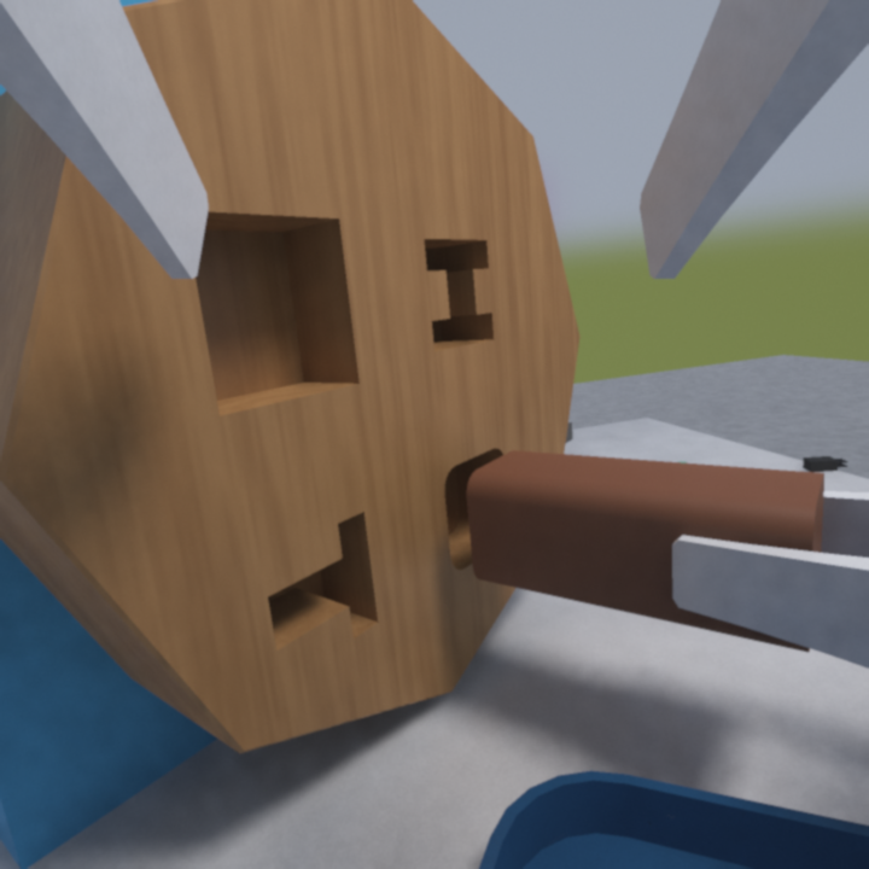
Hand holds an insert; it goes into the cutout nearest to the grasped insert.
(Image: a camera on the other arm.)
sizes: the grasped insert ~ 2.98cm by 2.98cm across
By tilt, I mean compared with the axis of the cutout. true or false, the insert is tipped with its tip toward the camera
true
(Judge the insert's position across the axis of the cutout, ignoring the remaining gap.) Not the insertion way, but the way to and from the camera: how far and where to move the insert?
7.2 mm farther from the camera
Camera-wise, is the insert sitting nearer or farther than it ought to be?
nearer
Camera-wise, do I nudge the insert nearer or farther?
farther
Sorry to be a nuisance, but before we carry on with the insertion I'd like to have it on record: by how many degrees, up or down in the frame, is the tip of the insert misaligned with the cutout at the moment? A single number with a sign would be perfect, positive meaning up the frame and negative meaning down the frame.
-2°
